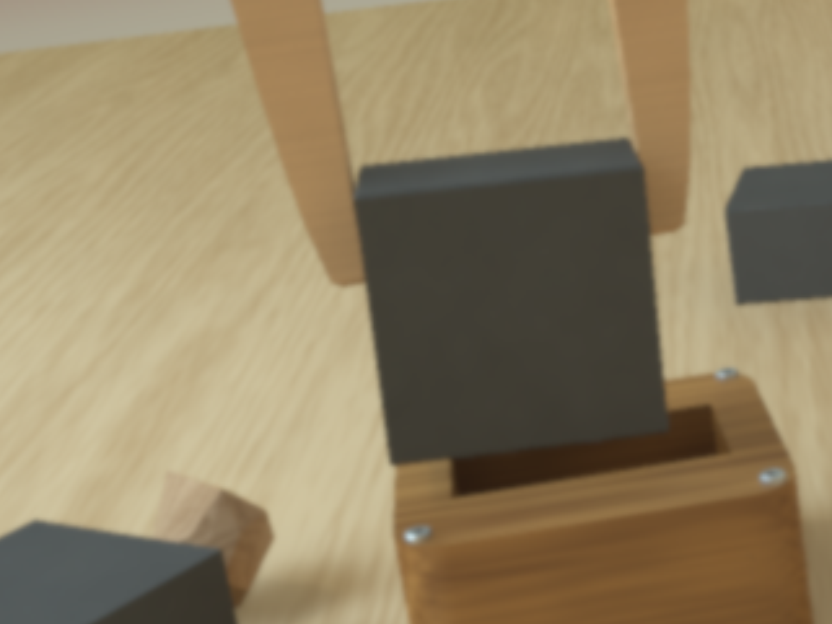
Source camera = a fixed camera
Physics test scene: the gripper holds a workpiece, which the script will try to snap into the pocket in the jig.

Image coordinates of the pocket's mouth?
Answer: (586, 449)
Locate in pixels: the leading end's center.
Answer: (527, 426)
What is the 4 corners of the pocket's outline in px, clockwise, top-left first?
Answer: (449, 445), (711, 403), (731, 453), (450, 499)
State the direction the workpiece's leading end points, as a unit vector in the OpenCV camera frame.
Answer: [0.08, 0.96, 0.27]
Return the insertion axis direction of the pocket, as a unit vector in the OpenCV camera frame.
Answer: [0.12, 0.95, 0.29]
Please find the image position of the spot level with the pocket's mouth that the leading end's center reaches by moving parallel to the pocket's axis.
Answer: (532, 459)
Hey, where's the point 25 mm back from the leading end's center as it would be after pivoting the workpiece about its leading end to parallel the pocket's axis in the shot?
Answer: (509, 315)
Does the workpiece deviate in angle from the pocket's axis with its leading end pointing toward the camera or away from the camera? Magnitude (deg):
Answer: toward, 1°
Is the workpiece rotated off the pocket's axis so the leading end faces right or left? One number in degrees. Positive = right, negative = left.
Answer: -2
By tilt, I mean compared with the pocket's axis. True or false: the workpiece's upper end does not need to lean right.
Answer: true
